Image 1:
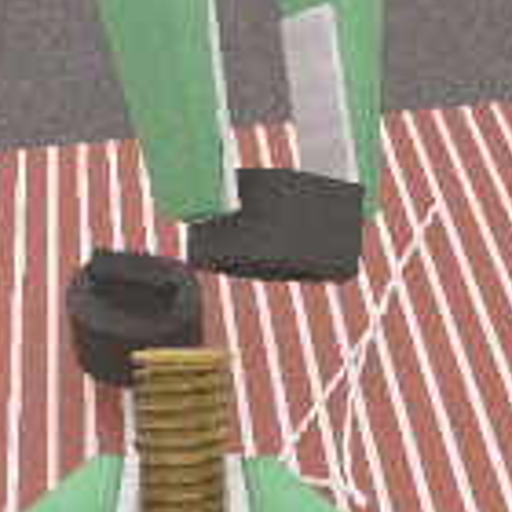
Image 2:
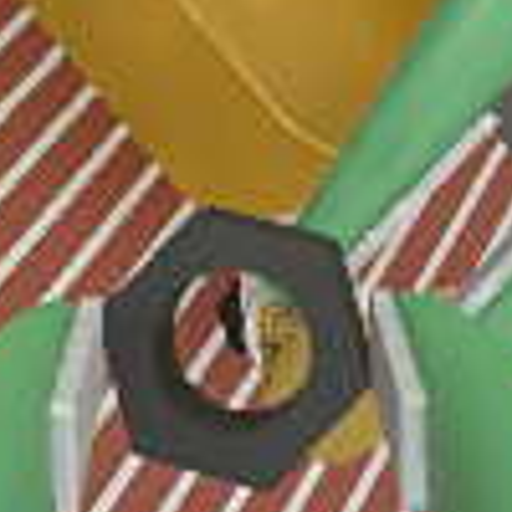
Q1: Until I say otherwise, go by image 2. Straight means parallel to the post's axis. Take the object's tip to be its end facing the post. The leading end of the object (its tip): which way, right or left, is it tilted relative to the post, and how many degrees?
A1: Right, 8°

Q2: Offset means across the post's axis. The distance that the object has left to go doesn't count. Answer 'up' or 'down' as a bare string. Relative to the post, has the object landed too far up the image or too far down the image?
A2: up

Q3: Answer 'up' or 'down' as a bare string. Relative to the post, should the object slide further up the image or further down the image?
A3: down

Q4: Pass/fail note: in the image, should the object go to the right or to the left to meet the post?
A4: To the right

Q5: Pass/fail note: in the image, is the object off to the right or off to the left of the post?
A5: Off to the left
